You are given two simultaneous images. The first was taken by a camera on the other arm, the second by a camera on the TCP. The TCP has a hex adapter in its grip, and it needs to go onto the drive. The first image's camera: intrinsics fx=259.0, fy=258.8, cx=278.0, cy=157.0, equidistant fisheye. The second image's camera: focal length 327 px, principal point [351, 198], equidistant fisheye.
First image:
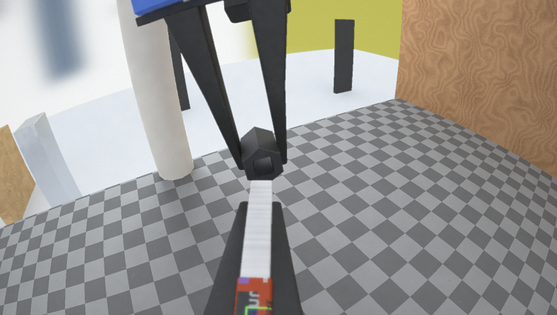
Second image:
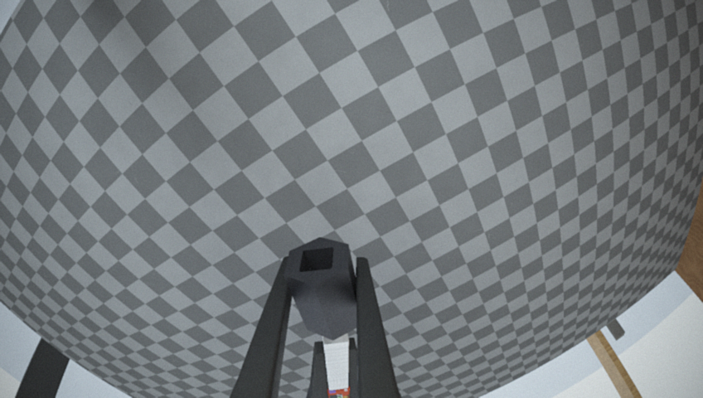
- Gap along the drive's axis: 19 mm
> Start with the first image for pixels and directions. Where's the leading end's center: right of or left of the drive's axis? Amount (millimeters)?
0 mm
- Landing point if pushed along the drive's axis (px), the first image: [262, 186]
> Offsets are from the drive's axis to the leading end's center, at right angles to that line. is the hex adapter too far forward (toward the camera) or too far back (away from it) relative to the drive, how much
too far forward, 2 mm
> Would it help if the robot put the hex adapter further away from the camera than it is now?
Yes
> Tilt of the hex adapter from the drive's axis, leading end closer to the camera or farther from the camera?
Closer
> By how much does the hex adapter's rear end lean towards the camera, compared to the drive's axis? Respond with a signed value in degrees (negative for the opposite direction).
-7
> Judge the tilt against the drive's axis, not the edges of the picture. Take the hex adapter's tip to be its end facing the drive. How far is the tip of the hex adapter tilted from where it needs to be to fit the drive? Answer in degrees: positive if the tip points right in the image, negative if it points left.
+9°
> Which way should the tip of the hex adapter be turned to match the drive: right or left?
Left
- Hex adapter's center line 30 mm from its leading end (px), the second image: [320, 269]
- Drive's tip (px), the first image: [262, 188]
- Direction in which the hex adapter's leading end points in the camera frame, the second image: [0.16, 0.85, 0.51]
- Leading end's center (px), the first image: [263, 167]
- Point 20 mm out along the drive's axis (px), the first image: [263, 168]
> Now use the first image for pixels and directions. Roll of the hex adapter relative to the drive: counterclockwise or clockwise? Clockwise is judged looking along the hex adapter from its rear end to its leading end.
Clockwise
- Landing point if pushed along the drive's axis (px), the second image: [335, 336]
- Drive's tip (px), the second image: [334, 332]
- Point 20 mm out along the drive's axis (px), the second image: [333, 310]
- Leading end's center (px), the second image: [334, 315]
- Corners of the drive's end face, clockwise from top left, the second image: [321, 324], [345, 321], [349, 341], [324, 344]
